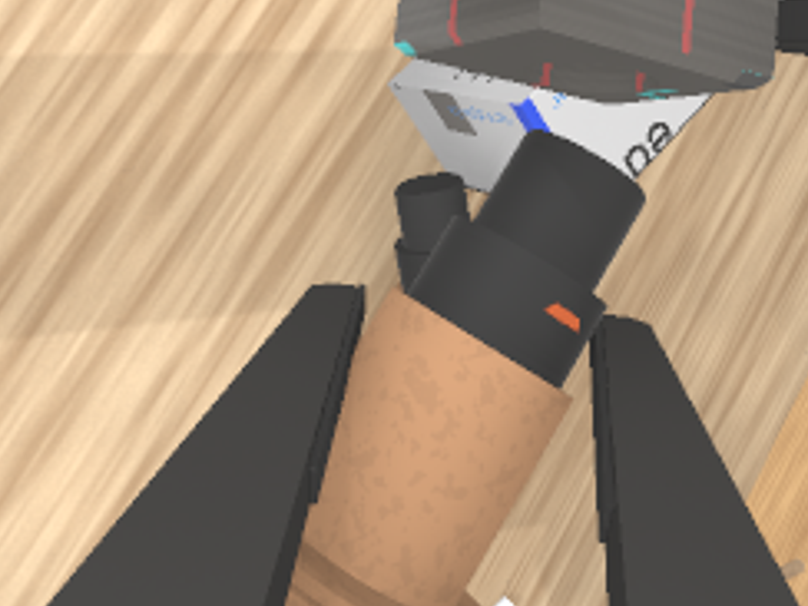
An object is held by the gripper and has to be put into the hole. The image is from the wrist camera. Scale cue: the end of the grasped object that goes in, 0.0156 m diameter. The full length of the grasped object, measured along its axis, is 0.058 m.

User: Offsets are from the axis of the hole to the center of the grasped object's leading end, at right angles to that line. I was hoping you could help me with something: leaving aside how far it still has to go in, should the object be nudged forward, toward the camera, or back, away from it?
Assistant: back
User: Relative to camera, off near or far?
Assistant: Near
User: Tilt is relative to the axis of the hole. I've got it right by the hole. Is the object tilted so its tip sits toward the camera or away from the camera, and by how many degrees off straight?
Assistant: Tip away from the camera, 4°
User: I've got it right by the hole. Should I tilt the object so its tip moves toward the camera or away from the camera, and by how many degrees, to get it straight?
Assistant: Tip toward the camera, 4°
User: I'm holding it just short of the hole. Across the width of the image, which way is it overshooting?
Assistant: To the right.
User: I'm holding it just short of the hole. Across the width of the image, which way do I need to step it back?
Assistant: To the left.
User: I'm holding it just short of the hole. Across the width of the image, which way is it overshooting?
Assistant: To the right.
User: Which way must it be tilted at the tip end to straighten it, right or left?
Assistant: left
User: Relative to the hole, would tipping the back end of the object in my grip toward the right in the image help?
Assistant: Yes
